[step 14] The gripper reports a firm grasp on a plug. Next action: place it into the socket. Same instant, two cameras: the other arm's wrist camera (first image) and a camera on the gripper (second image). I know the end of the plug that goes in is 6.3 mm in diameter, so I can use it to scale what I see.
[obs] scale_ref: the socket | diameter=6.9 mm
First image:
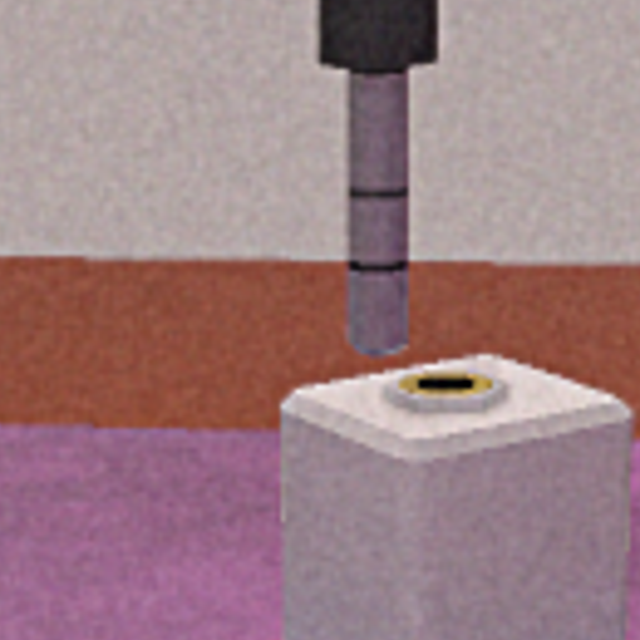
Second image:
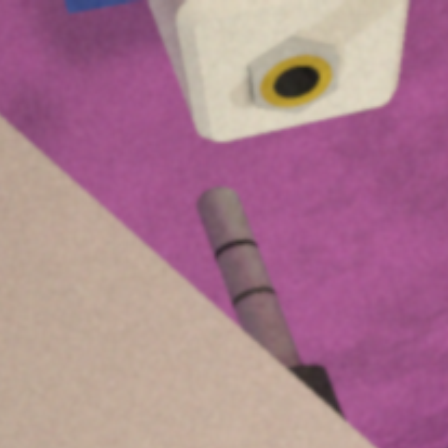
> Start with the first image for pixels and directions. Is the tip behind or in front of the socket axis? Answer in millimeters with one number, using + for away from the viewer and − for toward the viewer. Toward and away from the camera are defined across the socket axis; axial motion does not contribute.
-16.4
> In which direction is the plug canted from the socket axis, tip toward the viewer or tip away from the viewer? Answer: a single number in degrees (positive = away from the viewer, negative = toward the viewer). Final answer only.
0
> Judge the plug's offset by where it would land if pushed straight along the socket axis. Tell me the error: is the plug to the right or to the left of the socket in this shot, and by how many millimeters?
To the left, 7.2 millimeters
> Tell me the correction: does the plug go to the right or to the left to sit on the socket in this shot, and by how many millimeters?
To the right, 7.2 millimeters
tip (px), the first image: (378, 350)
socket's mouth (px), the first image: (445, 384)
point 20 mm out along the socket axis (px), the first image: (446, 206)
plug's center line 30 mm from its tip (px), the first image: (377, 61)
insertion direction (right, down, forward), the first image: [0.03, 0.95, 0.32]
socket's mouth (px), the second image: (296, 81)
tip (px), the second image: (215, 195)
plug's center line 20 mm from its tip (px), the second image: (262, 320)
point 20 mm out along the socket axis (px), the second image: (346, 208)
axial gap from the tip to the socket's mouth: 8.1 mm
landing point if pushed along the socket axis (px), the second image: (196, 146)
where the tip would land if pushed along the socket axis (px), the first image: (378, 425)
